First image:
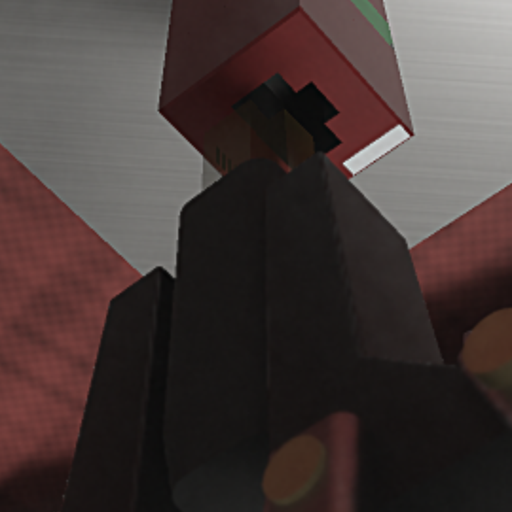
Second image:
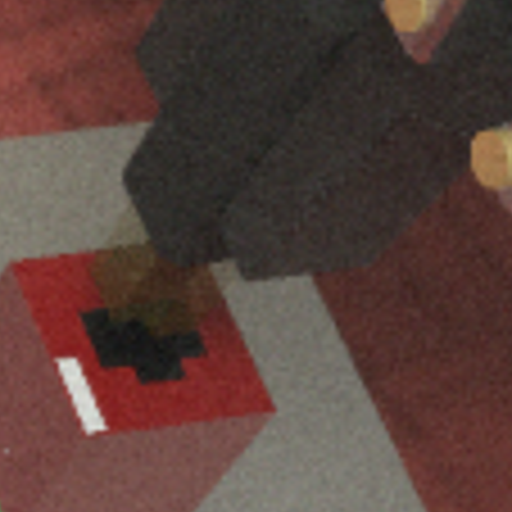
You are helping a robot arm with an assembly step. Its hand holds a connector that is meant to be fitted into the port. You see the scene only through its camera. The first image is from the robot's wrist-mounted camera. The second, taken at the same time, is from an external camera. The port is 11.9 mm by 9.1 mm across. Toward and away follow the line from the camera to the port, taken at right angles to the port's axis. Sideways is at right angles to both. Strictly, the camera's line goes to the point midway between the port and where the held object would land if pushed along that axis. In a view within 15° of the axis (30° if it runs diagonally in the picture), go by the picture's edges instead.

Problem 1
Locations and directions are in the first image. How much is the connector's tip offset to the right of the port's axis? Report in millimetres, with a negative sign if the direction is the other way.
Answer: -3.1

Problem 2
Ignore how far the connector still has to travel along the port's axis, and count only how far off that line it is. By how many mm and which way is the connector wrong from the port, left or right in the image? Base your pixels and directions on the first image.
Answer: 3.1 mm left

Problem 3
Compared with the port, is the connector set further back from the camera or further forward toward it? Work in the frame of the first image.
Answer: Further back

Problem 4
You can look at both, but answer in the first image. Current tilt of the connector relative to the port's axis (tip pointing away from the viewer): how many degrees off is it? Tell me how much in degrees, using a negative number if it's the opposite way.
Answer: -0.9
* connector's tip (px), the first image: (260, 149)
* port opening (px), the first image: (287, 124)
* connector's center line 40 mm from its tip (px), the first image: (267, 396)
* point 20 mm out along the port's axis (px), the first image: (292, 223)
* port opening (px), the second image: (142, 333)
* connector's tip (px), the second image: (151, 288)
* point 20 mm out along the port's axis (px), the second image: (218, 228)
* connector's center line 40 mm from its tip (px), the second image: (306, 58)
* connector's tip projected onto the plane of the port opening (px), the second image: (139, 305)
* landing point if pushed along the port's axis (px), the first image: (260, 134)
